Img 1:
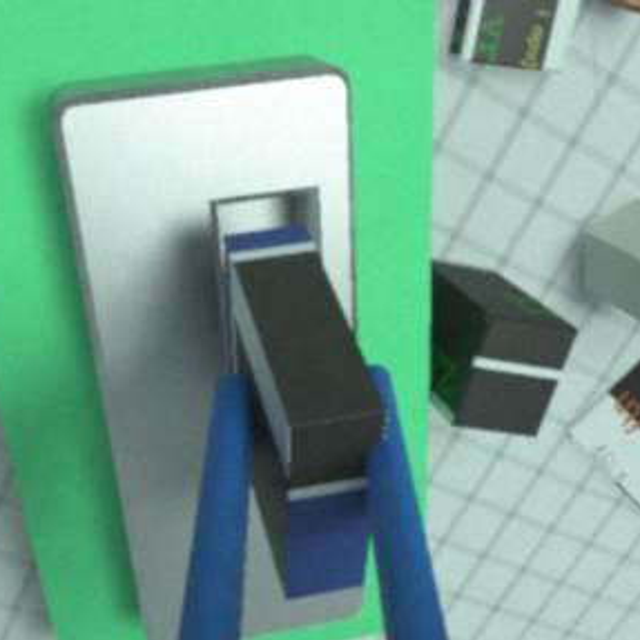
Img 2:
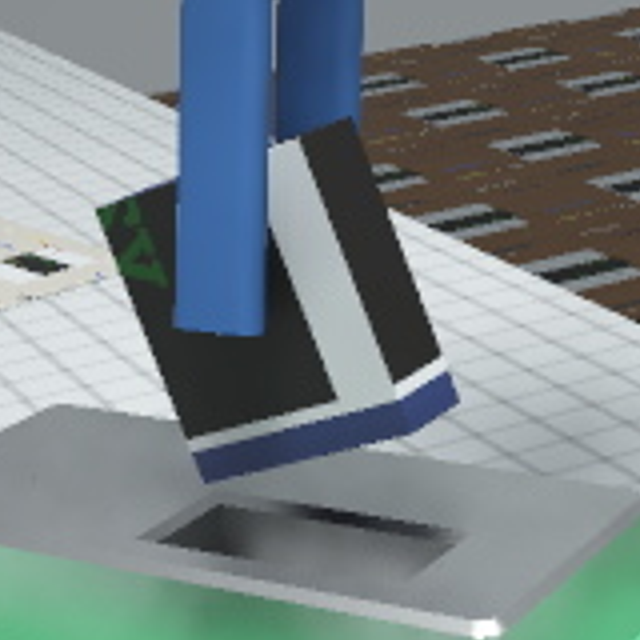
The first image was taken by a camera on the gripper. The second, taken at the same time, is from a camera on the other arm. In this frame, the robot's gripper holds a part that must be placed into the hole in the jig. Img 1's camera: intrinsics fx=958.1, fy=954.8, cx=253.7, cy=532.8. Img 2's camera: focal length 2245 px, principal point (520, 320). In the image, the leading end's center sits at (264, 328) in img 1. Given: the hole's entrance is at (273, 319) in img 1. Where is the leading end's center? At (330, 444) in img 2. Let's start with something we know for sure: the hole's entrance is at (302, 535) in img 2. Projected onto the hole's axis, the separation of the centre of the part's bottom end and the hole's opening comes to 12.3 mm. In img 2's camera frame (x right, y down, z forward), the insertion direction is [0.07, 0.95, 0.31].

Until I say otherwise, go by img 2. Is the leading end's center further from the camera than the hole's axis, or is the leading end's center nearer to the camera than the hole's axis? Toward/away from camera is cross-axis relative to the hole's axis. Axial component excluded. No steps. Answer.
further

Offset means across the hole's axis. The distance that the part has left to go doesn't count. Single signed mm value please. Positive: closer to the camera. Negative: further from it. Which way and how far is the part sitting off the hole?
-1.3

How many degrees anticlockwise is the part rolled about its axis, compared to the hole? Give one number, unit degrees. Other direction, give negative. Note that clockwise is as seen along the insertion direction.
0

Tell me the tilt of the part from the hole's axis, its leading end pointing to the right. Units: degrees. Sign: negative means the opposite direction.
15

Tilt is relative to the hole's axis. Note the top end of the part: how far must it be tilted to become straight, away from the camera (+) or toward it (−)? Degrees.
-12°

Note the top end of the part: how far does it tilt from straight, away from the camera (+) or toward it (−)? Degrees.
12°
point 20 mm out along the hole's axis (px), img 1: (301, 360)
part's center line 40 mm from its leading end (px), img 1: (330, 513)
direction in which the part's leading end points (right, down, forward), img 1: [-0.22, -0.76, 0.61]
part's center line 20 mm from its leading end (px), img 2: (276, 306)
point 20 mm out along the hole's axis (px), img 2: (287, 397)
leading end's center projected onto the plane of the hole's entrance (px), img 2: (338, 527)
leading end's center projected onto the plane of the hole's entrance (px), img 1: (249, 304)

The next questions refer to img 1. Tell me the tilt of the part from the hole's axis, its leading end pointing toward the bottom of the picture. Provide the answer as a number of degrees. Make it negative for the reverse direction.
-19

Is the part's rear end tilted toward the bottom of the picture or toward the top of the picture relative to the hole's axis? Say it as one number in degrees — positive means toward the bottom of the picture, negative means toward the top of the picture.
19

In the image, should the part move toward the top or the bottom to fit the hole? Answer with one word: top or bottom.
bottom

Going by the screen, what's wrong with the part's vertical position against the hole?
It's high
